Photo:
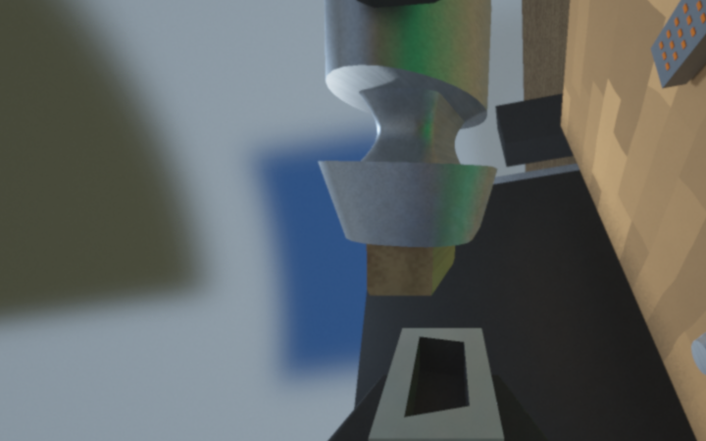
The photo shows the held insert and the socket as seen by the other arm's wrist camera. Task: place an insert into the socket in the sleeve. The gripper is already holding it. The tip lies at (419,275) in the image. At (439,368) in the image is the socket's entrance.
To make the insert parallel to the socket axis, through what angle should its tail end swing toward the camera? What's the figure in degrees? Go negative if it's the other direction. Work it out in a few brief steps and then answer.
Tip at (419,275)
50 mm back along its center line: (424,13)
If it were straight, that would be at (416,13)
The difference has a component of 0.2 px toward the camera
At about 2.39 px/mm, that's 0.2 / 2.39 = 0.1 mm
Its tail end leans asin(0.1 / 50) = 0° that way
So: 0
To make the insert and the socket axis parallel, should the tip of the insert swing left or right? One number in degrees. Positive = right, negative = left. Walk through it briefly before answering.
Tip at (419,275)
50 mm back along its center line: (424,13)
If it were straight, that would be at (416,13)
The difference has a component of 7.5 px right
At about 5.41 px/mm, that's 7.5 / 5.41 = 1.4 mm
Its tail end leans asin(1.4 / 50) = 2° that way, so its tip points left
So: 2
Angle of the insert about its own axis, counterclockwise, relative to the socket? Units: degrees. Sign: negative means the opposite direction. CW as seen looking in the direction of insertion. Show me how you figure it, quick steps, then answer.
Across its tip, its midline runs from (396,273) to (443,277)
Matched to the socket, that would run from (395,274) to (444,275)
So it's rolled about 10° clockwise
So: -10
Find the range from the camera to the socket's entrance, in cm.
8.2 cm
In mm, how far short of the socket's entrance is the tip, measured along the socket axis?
20.6 mm
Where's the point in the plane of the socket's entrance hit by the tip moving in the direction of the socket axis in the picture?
(420,369)
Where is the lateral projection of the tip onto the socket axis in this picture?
(439,274)
